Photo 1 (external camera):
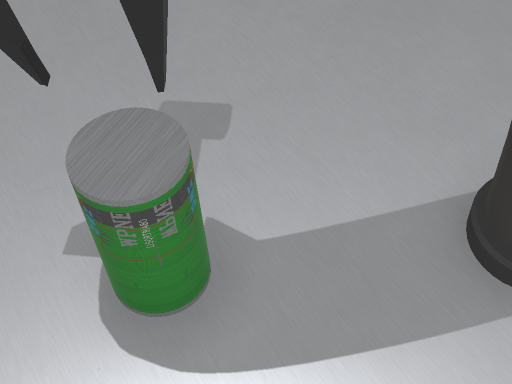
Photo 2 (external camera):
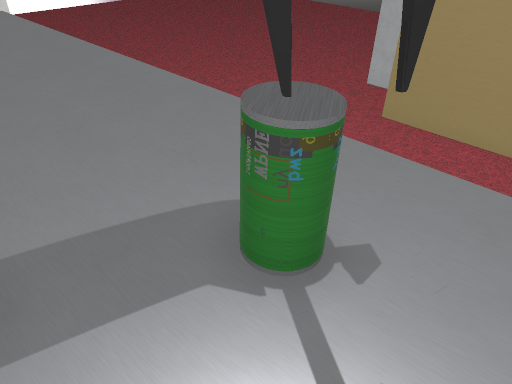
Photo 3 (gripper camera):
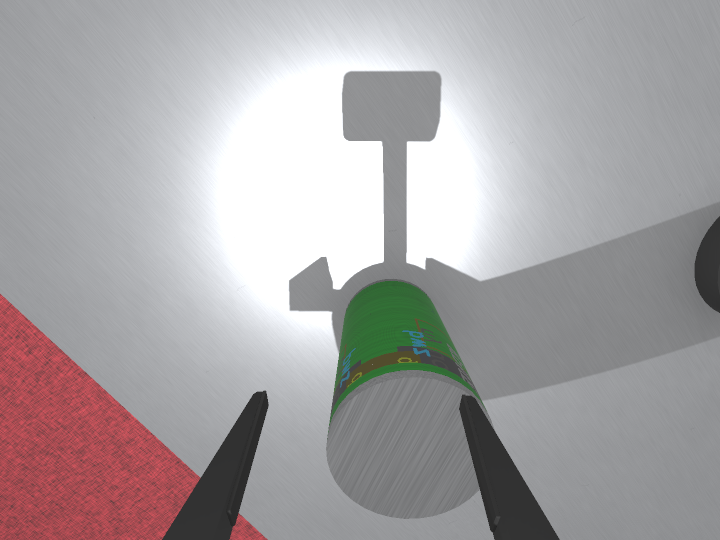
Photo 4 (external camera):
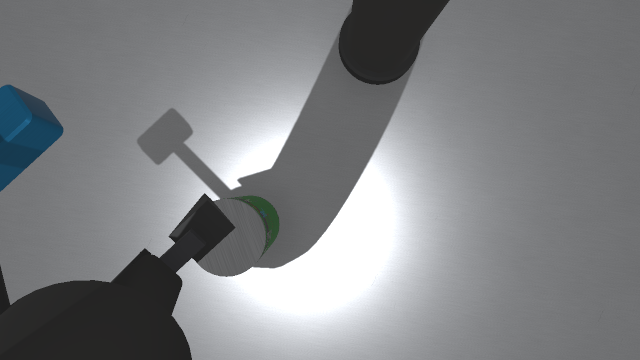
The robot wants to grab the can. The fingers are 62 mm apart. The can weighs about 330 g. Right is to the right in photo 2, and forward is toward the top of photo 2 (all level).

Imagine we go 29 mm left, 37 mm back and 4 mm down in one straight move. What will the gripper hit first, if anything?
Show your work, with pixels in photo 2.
Path of the gripper's tip: (345, 93) to (297, 128)
Height above the table: 137 mm to 134 mm
Nothing is in the way.
Answer: Nothing
